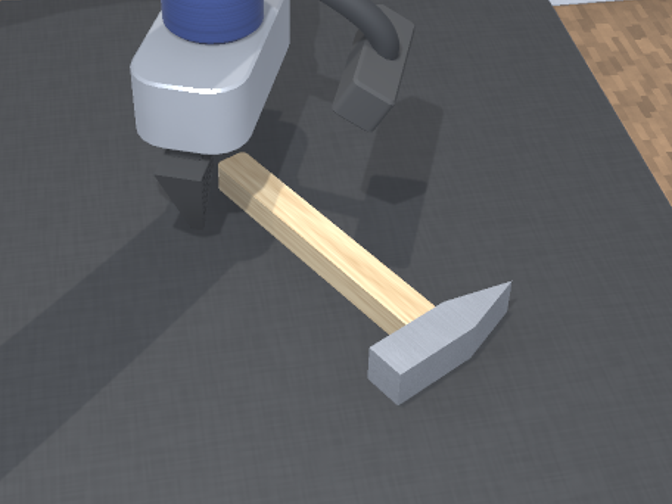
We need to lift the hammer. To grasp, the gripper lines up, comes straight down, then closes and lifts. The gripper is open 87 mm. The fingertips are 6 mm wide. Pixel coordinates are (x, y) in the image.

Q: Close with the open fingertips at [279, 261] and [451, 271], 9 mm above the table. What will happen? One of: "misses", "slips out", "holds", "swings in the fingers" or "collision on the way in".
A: swings in the fingers
